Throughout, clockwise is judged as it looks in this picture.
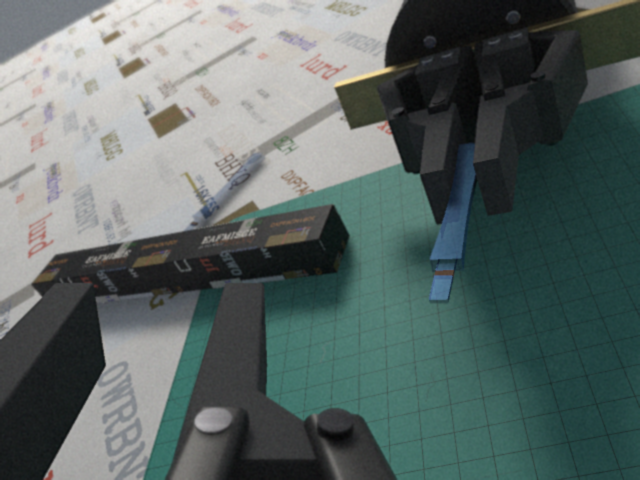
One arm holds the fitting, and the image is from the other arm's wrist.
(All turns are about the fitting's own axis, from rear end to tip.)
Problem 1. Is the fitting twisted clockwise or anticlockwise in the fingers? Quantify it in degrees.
6 degrees clockwise
